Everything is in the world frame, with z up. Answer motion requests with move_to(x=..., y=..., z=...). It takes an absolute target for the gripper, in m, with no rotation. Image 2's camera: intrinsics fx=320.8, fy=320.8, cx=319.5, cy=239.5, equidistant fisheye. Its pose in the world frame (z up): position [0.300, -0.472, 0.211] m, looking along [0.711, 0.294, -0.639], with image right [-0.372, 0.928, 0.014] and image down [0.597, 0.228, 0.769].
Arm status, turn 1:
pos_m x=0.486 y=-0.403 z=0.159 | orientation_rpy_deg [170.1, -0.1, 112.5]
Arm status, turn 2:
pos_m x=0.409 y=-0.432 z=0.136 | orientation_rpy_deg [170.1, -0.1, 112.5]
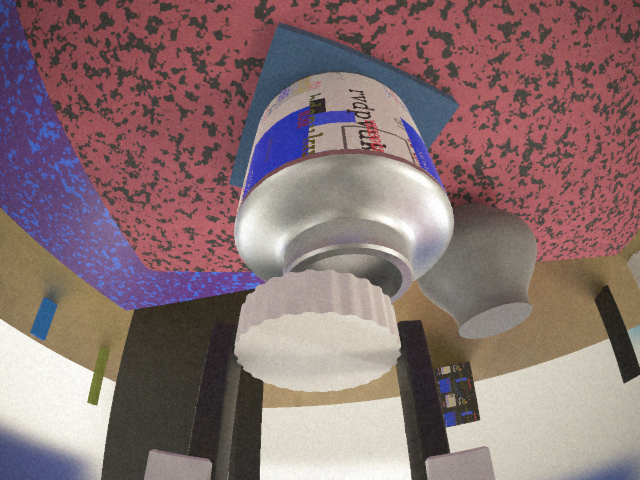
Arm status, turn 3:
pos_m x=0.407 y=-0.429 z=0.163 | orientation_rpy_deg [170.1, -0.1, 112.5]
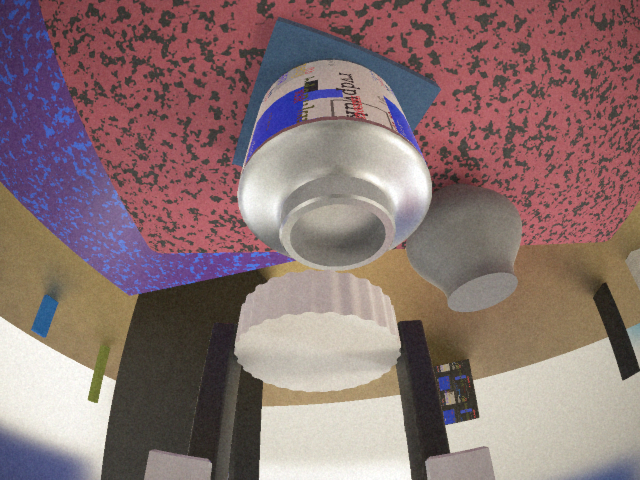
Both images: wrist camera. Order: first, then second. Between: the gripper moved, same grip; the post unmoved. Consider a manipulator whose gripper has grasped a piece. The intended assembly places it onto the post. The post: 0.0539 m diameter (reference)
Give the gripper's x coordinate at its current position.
0.407 m
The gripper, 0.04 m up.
move_to(x=0.407, y=-0.429, z=0.203)
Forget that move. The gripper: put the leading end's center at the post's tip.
move_to(x=0.402, y=-0.421, z=0.122)
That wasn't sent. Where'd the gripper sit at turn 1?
x=0.486 y=-0.403 z=0.159
